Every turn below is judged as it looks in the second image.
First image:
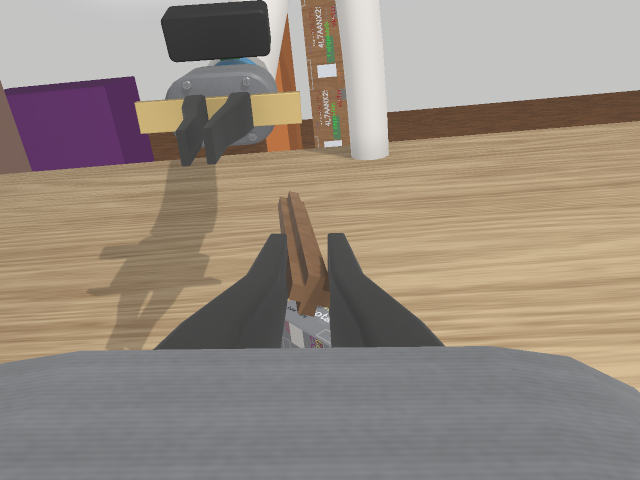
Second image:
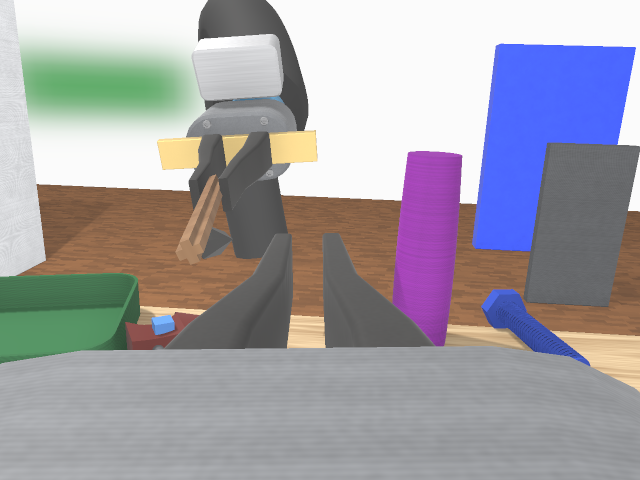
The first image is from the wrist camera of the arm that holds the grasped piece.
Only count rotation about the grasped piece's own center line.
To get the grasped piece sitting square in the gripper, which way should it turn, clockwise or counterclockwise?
Clockwise
